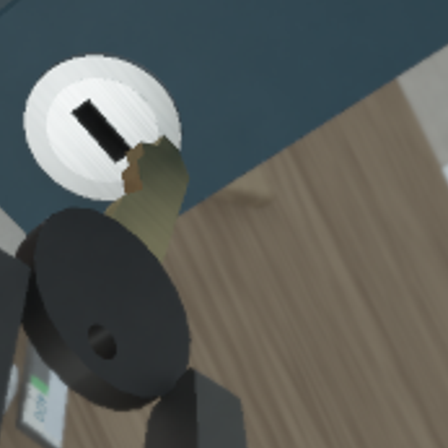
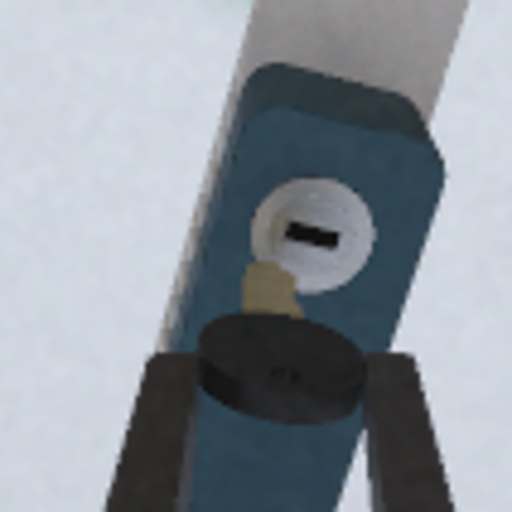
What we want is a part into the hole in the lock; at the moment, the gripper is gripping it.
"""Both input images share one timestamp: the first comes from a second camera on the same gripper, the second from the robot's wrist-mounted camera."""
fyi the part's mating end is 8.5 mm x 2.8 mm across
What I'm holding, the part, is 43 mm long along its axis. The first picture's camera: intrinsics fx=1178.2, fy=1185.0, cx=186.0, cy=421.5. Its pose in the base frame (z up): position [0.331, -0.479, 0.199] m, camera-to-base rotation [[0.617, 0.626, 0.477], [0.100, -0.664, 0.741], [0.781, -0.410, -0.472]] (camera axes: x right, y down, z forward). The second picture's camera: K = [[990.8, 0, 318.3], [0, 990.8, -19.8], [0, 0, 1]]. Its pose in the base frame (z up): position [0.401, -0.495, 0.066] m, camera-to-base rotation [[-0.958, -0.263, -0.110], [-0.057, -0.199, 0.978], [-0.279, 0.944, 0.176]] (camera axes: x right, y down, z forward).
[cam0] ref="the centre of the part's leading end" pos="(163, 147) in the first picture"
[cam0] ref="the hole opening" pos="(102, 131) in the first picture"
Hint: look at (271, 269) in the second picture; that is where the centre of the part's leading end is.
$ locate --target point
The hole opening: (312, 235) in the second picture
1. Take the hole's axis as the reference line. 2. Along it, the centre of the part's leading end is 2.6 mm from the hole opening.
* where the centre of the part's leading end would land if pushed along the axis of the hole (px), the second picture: (271, 261)
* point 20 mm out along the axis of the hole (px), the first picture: (76, 215)
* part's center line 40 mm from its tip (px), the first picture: (86, 359)
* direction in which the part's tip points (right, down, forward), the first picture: [0.18, -0.70, 0.69]

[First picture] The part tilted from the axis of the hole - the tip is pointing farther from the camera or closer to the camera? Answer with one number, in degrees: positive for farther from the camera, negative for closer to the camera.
-5

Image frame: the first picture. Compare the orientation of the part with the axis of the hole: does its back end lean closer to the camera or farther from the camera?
farther
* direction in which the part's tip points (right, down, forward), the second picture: [-0.09, -0.10, 0.99]

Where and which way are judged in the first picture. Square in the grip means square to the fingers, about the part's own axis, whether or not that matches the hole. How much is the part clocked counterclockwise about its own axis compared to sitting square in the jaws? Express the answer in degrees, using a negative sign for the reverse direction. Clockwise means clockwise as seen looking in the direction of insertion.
-10
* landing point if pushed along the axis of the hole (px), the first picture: (165, 137)

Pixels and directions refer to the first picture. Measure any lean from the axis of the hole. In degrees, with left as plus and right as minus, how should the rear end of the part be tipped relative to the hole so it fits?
-4°

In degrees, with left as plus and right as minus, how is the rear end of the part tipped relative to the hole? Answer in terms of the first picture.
+4°

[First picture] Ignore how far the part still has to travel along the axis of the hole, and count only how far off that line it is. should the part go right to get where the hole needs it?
no

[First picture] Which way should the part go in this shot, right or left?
It should go left.

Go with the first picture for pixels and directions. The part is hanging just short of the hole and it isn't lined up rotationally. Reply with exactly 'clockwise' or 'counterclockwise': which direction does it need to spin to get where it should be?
clockwise

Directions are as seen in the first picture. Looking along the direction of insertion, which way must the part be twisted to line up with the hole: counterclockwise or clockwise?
clockwise
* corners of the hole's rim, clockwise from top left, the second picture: (288, 220), (341, 233), (335, 250), (283, 238)
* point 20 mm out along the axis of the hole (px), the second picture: (319, 297)
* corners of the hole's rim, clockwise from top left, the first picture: (69, 111), (88, 98), (134, 150), (115, 163)

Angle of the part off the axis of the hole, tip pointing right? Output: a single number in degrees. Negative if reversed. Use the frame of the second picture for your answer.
-2

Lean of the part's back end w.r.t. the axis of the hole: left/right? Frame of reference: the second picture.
right
